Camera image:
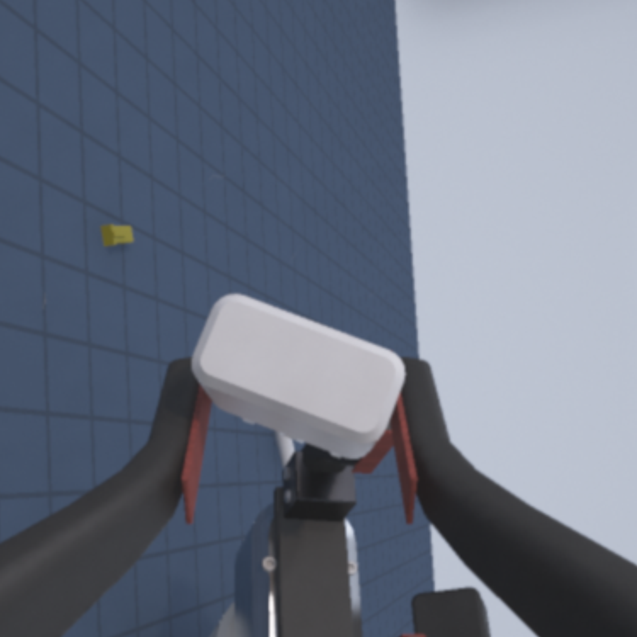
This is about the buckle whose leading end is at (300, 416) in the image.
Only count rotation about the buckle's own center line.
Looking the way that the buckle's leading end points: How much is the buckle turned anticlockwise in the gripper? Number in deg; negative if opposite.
-21
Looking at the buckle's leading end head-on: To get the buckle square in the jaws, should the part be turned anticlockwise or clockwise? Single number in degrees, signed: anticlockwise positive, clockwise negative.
-21
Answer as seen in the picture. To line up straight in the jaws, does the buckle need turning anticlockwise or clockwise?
anticlockwise
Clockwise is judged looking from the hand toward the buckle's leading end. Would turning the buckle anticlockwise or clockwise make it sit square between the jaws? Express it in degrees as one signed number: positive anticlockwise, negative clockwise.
+21
